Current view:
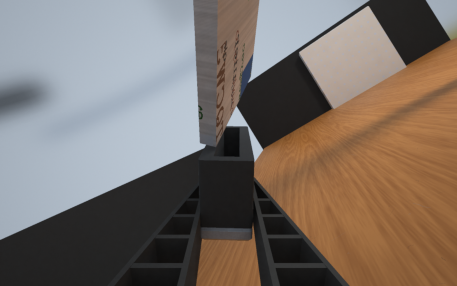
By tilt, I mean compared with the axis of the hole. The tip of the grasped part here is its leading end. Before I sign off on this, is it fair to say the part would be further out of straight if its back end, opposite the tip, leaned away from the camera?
No
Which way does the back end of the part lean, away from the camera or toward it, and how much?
Toward the camera, 30 degrees.
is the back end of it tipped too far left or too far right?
right
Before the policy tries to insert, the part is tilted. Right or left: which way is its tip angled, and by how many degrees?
Left, 2 degrees
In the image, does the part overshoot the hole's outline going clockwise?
Yes.
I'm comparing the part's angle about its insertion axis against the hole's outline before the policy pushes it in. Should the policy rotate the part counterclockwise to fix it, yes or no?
Yes.
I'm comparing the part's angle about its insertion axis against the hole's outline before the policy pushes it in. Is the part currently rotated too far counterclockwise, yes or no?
No.
